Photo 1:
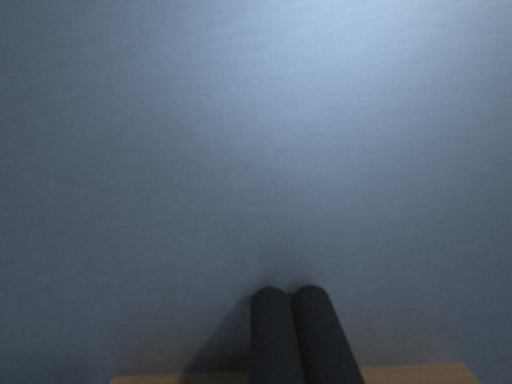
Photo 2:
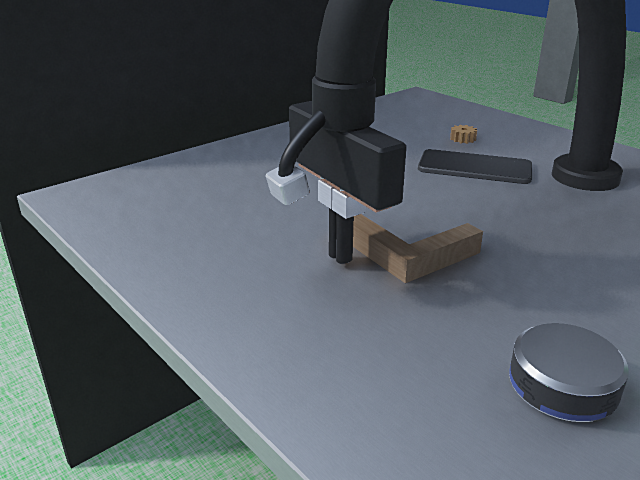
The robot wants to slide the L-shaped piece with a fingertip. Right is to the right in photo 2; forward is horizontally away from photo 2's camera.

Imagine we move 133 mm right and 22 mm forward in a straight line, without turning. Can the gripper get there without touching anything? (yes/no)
no
